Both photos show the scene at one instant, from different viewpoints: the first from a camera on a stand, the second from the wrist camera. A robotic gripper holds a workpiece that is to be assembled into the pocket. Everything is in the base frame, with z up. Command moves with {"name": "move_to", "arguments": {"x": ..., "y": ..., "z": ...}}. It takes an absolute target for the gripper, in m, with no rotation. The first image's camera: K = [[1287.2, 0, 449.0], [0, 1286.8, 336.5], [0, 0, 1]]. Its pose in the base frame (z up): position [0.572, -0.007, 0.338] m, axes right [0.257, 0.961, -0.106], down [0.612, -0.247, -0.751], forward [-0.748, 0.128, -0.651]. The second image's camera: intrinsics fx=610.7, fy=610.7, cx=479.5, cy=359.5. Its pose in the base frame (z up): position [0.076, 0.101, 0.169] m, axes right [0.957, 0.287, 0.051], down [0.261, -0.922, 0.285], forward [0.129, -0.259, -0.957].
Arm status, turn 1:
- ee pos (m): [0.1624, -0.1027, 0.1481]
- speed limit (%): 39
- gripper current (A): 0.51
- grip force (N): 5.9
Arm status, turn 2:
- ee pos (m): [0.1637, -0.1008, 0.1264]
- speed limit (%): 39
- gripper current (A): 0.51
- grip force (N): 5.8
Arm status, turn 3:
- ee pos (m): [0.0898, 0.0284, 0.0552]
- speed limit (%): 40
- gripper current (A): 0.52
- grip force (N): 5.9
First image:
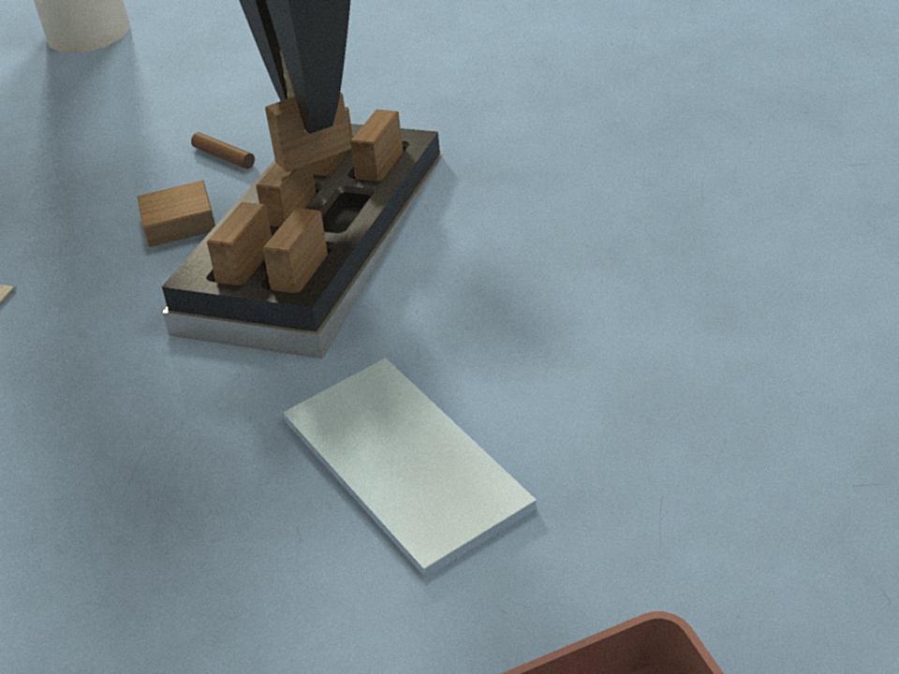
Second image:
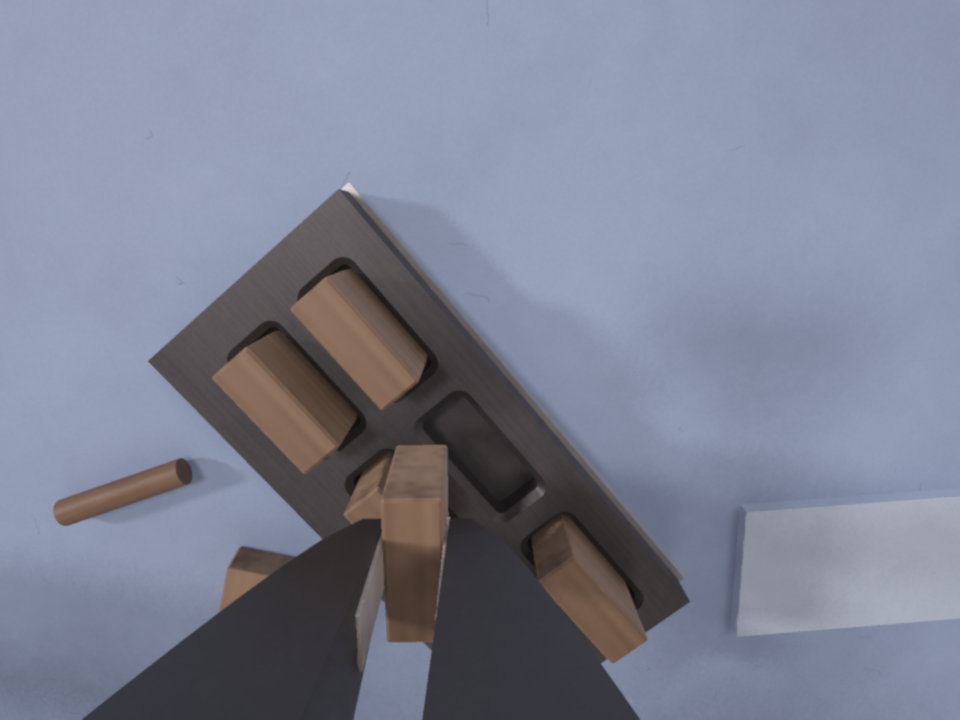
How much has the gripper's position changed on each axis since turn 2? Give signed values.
[-0.0739, 0.1292, -0.0712]
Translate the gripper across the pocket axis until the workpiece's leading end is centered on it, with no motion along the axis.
{"name": "move_to", "arguments": {"x": 0.1019, "y": 0.0355, "z": 0.0557}}
